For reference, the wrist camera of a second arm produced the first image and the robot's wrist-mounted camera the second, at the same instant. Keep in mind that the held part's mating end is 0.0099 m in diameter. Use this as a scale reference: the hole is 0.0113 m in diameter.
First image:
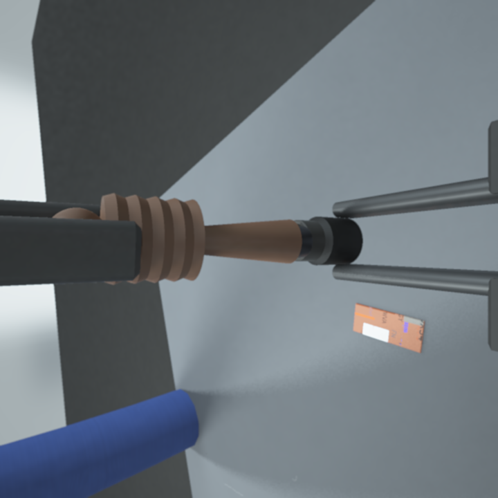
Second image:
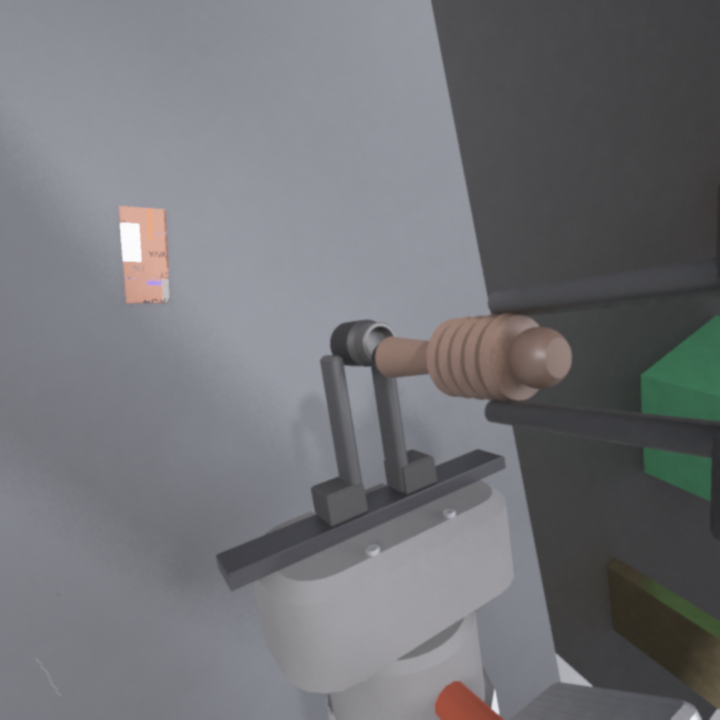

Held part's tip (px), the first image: [303, 241]
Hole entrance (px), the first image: [295, 240]
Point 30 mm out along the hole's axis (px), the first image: [210, 239]
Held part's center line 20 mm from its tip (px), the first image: [247, 240]
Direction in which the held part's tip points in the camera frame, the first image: [0.88, 0.00, 0.47]
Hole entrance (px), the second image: [381, 342]
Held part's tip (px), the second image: [383, 357]
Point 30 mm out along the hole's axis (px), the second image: [438, 339]
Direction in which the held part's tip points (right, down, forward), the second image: [-0.50, -0.01, 0.87]
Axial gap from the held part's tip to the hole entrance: 0.7 mm
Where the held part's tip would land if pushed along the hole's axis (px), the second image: [382, 357]
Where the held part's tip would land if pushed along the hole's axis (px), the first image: [305, 241]

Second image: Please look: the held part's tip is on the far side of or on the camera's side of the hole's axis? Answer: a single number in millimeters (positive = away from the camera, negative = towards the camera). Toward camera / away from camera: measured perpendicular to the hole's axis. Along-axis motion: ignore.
0.4

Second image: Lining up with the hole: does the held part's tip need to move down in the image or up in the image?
Up

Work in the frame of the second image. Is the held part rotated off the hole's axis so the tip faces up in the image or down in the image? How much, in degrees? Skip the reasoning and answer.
0°
